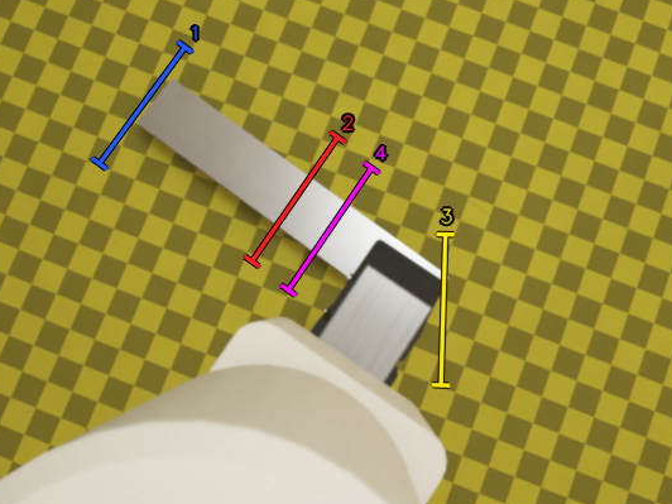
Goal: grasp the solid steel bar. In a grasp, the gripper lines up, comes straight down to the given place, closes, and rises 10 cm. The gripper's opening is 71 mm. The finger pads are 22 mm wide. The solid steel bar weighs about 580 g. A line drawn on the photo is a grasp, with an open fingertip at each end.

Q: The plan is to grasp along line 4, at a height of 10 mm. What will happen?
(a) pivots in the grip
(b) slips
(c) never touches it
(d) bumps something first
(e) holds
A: e
